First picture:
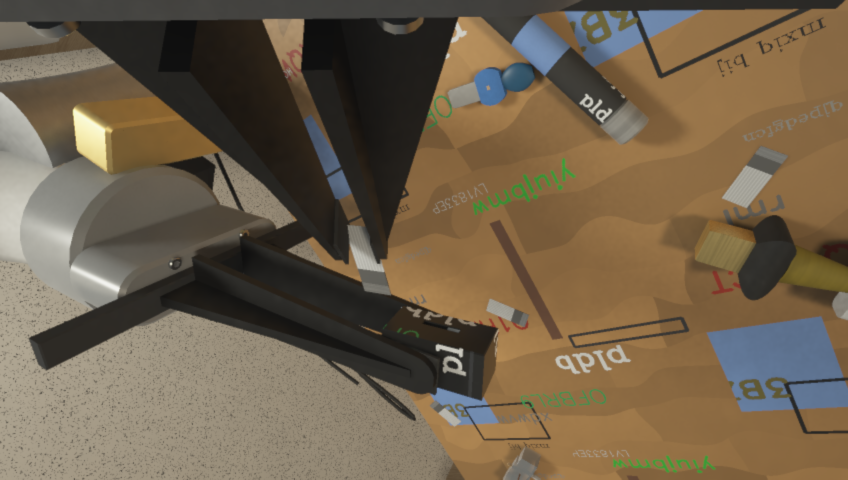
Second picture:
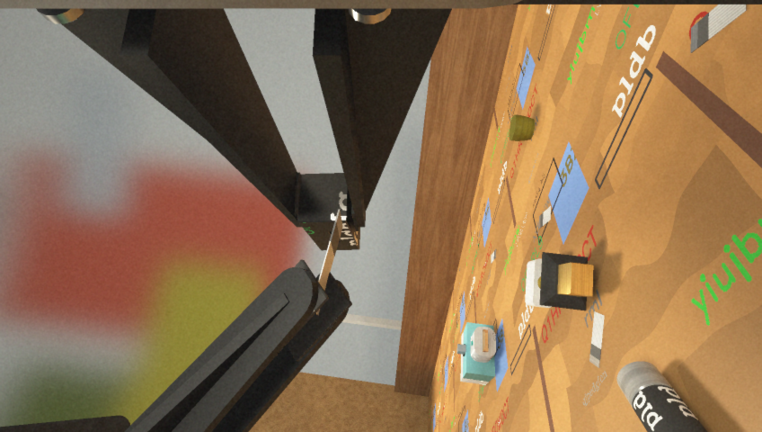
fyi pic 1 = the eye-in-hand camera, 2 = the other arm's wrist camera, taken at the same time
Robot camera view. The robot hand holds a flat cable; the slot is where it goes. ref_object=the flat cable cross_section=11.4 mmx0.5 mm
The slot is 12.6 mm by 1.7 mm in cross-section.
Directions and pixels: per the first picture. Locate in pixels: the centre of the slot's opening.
[441, 326]
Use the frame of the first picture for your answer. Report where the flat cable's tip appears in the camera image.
[378, 292]
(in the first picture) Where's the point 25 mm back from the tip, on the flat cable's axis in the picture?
[359, 233]
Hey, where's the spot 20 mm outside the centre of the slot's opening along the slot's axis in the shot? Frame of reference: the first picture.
[441, 271]
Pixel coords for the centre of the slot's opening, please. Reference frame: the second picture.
[334, 237]
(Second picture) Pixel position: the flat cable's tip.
[340, 218]
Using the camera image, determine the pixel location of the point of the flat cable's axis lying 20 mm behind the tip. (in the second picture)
[322, 282]
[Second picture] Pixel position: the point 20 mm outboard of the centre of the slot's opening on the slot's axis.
[332, 293]
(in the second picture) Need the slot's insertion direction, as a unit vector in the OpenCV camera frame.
[0.01, -0.94, 0.35]
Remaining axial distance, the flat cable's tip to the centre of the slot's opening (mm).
2.6 mm
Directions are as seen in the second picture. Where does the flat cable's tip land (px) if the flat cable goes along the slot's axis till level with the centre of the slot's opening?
[341, 210]
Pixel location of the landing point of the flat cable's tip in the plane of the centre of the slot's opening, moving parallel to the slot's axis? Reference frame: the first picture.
[378, 299]
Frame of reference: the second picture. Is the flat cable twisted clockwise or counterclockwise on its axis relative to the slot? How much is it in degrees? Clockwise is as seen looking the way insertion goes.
Clockwise, 5 deg
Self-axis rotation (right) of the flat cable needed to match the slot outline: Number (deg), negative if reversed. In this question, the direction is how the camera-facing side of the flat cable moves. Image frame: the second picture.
-5
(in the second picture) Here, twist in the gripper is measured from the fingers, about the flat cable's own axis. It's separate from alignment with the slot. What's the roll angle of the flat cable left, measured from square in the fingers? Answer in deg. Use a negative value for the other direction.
-29
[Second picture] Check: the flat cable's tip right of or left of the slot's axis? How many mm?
Right, 1.7 mm
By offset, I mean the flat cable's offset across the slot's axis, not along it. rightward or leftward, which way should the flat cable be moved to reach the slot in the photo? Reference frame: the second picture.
leftward
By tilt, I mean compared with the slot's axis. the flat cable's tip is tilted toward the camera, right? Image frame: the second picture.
no
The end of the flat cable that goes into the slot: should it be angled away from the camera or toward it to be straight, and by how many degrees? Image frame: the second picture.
Toward the camera, 6°
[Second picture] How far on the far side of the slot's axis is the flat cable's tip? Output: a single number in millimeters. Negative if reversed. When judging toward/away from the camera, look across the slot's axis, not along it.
-28.2
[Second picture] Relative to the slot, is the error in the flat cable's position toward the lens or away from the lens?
Toward the lens
